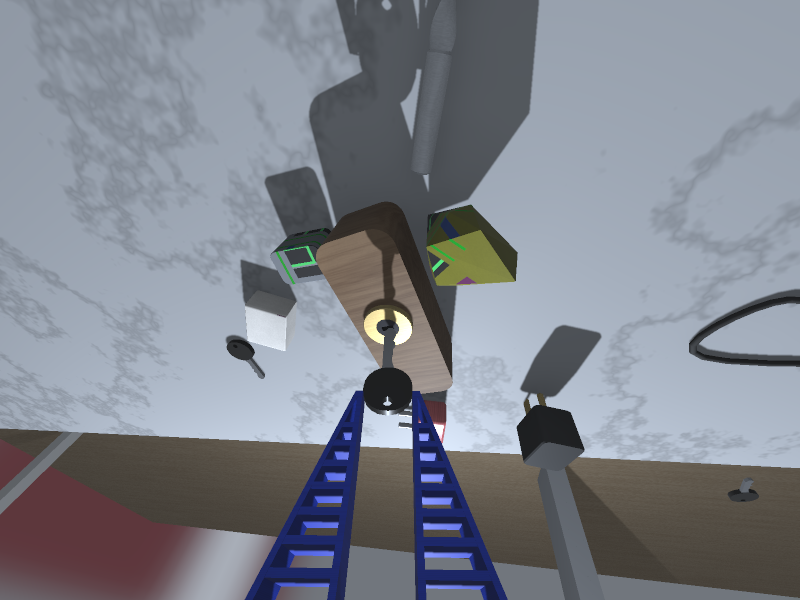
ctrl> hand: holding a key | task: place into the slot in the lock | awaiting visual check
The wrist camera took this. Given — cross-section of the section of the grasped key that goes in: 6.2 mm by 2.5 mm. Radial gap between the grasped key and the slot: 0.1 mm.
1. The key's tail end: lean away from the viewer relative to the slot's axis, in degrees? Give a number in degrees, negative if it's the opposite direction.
1
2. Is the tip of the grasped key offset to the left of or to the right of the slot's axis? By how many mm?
Right, 2 mm
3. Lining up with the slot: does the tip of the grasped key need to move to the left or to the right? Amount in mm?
Left, 2 mm
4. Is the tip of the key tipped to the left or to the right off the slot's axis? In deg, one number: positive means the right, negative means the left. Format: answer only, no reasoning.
-7
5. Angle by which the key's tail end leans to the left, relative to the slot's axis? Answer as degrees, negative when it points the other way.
-7
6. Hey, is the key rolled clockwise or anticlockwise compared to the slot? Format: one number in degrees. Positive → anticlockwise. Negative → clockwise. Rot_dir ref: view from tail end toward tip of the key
-21
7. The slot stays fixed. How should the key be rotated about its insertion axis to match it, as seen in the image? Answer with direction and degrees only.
counterclockwise 21 degrees
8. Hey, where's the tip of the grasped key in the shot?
[390, 329]
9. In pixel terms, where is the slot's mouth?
[387, 328]
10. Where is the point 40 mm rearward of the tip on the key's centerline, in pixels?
[387, 399]
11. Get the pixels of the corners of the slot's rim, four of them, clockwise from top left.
[381, 327], [392, 325], [394, 328], [383, 331]
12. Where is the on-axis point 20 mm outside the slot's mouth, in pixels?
[381, 357]
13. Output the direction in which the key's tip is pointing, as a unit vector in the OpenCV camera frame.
[0.01, -0.64, 0.77]
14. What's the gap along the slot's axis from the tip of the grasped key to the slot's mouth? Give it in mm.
1 mm
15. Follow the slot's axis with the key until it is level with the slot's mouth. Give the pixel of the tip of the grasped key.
[391, 327]
